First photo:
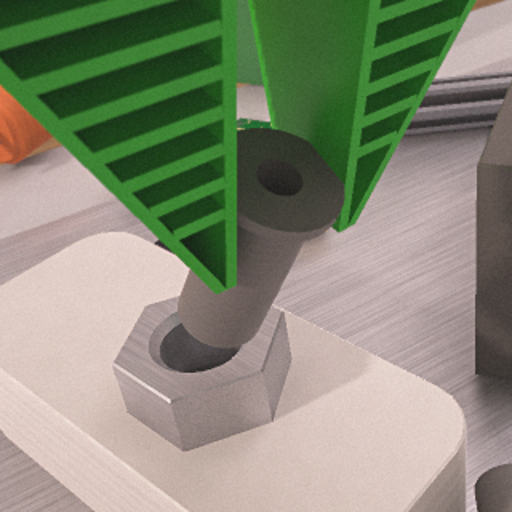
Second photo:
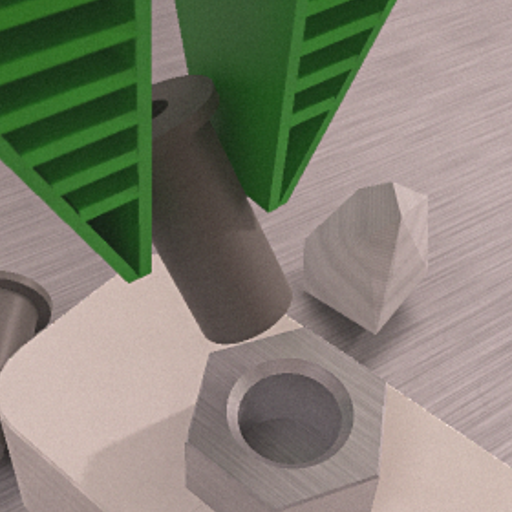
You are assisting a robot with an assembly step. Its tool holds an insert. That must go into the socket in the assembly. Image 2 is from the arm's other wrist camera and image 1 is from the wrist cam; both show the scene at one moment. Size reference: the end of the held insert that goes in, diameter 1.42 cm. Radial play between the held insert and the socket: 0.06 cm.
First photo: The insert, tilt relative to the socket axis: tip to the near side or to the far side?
Far side

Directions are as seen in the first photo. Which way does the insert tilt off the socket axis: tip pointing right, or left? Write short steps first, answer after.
Tip at [220, 310]
30 mm back along its center line: [272, 193]
If it were straight, that would be at [185, 152]
The difference has a component of 72.6 px right
At about 7.08 px/mm, that's 72.6 / 7.08 = 10.3 mm
Its back end leans asin(10.3 / 30) = 20° that way, so its tip points left
=> Left

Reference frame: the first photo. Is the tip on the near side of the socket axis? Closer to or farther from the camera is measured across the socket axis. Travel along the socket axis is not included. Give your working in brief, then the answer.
The first photo: tip at [220, 310], socket at [200, 336]
The second photo: tip at [246, 309], socket at [290, 410]
Let g be the gap along the axis, d the offset away from the first photo's camera, and s the offset to the right in the first photo
s ≈ 4.4 mm
In the first photo it looks 3.1 mm out along the axis: 0.76 g + 0.64 d - 0.01 s = 3.1
In the second photo it looks 13.2 mm out along the axis: 0.54 g - 0.77 d - 0.33 s = 13.2
Solving: g = 12.7 mm, d = -10.1 mm
=> Yes
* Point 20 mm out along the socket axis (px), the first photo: [178, 248]
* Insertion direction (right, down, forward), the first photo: [0.07, 0.84, 0.54]
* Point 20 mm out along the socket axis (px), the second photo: [300, 326]
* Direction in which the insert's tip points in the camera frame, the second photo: [0.36, 0.81, 0.46]
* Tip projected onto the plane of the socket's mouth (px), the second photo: [243, 361]
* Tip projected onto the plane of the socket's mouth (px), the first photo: [232, 366]

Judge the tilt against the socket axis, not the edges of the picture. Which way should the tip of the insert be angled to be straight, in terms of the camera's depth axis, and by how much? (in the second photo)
Away from the camera, 13°

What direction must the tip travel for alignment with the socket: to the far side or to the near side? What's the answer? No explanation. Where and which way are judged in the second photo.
Near side
